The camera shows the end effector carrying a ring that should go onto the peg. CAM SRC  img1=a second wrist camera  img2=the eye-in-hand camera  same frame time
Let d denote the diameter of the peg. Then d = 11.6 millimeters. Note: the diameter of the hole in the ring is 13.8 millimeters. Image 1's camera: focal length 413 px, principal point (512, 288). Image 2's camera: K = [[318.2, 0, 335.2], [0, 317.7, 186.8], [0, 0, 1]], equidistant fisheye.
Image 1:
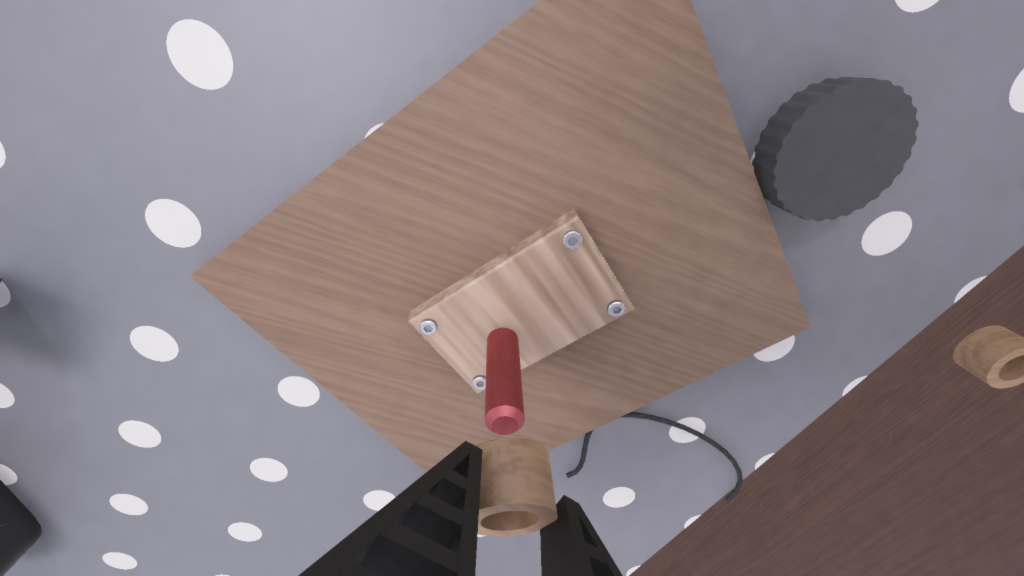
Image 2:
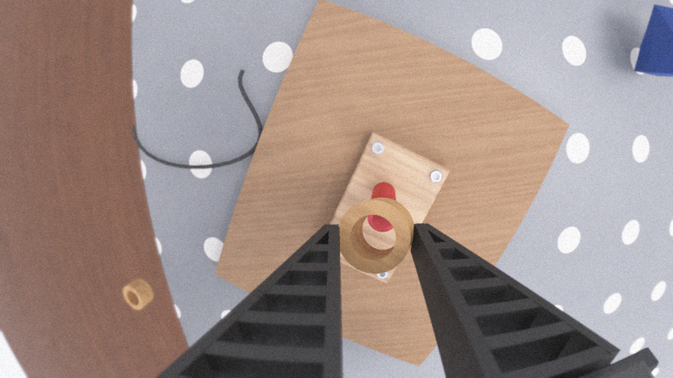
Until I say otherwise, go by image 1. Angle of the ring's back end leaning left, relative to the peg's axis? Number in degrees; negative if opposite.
-2.0
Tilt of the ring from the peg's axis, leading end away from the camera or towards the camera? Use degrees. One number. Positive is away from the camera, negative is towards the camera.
-14.9
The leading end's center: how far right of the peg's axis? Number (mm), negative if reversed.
+0.1
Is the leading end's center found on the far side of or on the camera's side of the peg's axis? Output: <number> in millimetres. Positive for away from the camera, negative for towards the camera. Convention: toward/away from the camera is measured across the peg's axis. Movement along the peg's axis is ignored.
-0.1
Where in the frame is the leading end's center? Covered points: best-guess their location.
(505, 457)
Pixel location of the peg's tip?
(504, 425)
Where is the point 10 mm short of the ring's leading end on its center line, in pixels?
(508, 498)
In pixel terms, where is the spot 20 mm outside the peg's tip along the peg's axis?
(506, 490)
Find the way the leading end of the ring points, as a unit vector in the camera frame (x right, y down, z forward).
[-0.07, -0.69, 0.72]
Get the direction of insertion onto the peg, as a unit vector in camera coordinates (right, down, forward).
[-0.03, -0.48, 0.87]
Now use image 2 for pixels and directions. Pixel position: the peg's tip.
(382, 219)
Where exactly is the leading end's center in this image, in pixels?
(381, 230)
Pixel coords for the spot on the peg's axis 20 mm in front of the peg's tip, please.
(381, 239)
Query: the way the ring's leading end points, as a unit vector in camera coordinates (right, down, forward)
[0.32, -0.02, 0.95]
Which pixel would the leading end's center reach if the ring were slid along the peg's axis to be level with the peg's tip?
(382, 219)
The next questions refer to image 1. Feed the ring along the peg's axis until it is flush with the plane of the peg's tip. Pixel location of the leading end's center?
(505, 425)
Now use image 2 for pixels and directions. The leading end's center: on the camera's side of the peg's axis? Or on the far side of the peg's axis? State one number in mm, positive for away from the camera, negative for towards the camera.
+0.1
